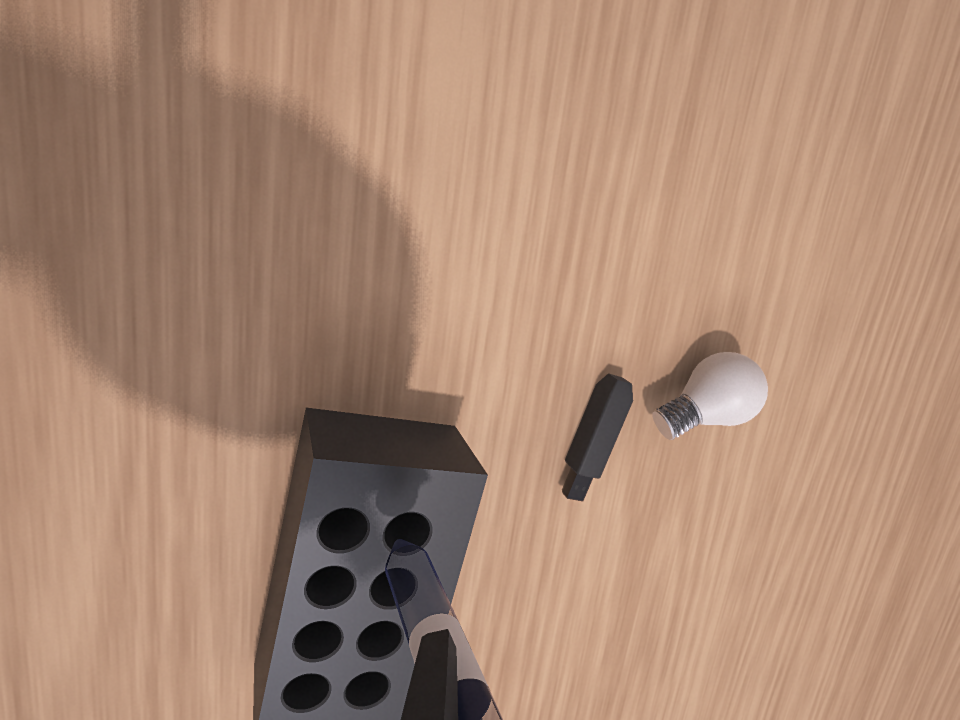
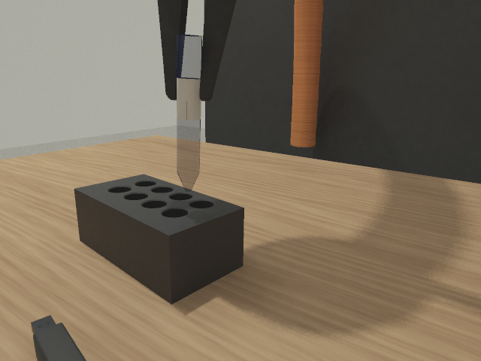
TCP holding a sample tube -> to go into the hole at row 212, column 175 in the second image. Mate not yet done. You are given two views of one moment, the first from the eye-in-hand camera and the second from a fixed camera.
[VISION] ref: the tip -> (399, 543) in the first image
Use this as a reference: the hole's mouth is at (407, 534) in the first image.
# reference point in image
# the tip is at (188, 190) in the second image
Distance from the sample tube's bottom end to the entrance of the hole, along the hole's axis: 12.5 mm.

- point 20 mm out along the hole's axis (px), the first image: (422, 572)
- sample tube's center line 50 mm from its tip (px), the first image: (445, 663)
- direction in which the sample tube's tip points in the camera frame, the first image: [-0.32, -0.26, 0.91]
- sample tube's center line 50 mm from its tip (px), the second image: (188, 101)
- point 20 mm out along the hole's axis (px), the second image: (174, 178)
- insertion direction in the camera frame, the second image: [-0.02, 0.96, 0.27]
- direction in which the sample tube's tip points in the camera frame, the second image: [-0.05, 0.95, 0.30]
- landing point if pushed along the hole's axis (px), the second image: (188, 211)
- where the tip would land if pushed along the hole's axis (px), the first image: (391, 520)
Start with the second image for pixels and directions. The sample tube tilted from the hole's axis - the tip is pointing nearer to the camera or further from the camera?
further
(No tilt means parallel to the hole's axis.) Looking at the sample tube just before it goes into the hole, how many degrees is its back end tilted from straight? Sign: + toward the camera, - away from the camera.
+2°
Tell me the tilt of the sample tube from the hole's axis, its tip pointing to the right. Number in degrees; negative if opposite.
-2
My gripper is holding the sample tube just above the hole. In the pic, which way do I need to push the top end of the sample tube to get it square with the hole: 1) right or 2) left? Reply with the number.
2
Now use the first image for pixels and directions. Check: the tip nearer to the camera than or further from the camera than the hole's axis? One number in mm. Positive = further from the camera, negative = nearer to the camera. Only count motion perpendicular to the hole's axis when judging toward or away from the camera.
-6.9
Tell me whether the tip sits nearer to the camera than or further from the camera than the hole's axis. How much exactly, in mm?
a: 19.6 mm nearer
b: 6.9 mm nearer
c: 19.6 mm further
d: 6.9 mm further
b
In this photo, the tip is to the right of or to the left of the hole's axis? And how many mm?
left, 3.4 mm
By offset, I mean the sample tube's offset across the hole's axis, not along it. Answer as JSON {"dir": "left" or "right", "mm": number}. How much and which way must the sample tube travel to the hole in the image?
{"dir": "right", "mm": 3.4}
